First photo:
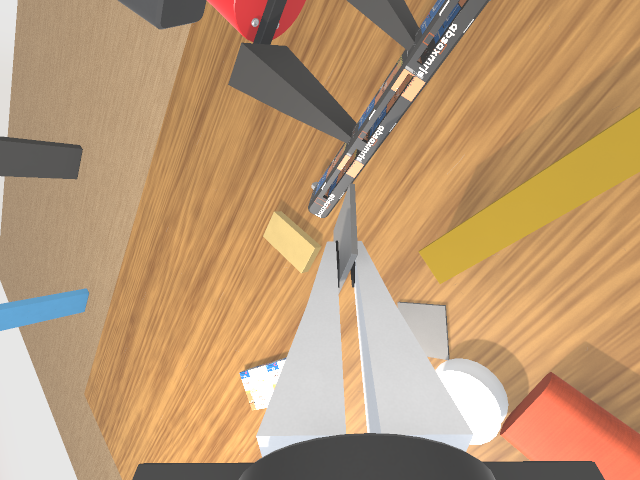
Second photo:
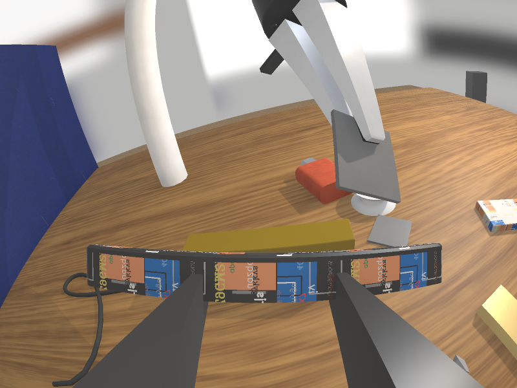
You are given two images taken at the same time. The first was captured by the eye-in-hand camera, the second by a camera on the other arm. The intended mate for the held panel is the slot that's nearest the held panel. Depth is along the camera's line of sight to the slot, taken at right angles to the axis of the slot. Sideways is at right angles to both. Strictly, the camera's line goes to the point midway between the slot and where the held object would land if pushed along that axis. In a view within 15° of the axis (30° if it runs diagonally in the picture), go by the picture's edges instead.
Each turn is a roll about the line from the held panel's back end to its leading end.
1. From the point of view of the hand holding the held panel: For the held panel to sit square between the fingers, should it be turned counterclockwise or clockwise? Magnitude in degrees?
counterclockwise, 12°
